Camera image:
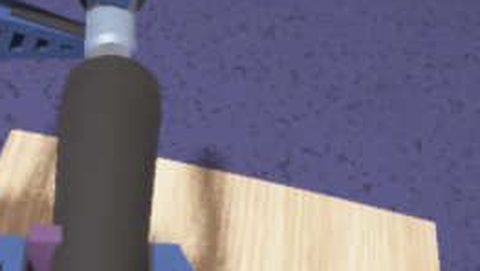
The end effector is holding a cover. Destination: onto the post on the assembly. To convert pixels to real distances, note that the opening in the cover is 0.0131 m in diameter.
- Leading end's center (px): [111, 97]
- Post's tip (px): [110, 57]
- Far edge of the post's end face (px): [109, 71]
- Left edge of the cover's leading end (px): [62, 95]
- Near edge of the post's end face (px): [110, 42]
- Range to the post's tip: 19.1 cm
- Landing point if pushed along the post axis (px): [113, 49]
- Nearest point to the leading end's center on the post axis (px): [108, 104]
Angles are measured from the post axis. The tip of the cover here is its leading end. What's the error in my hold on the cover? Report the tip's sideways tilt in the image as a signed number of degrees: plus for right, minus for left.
2°
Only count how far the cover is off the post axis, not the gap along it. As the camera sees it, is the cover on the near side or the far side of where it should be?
the near side
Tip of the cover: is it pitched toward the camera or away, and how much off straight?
Away, 14°
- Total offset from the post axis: 3 mm
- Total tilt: 14°
